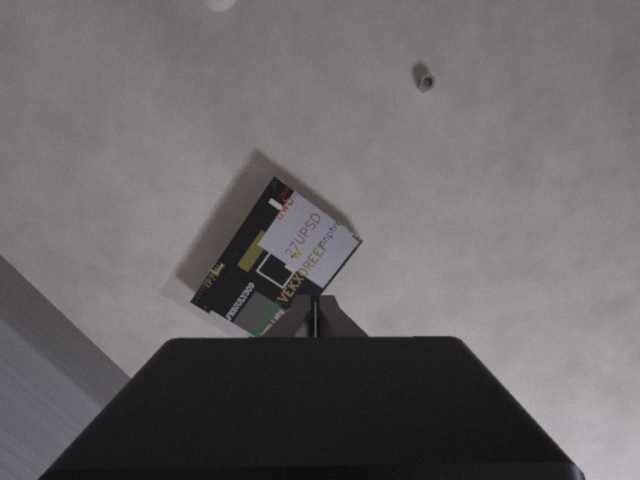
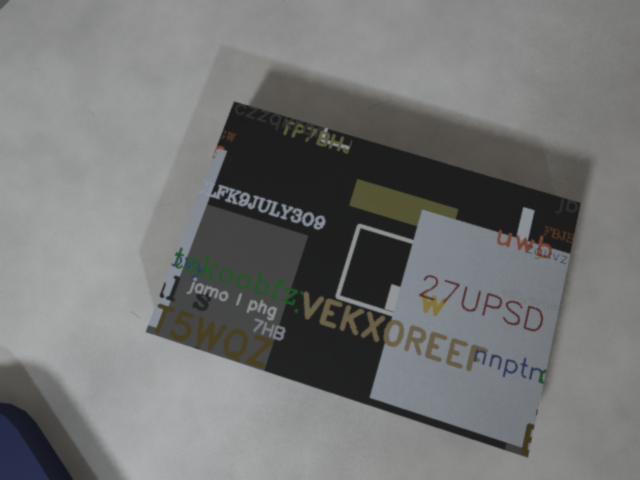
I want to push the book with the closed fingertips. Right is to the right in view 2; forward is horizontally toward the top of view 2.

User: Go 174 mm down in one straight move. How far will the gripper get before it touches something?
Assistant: About 158 mm
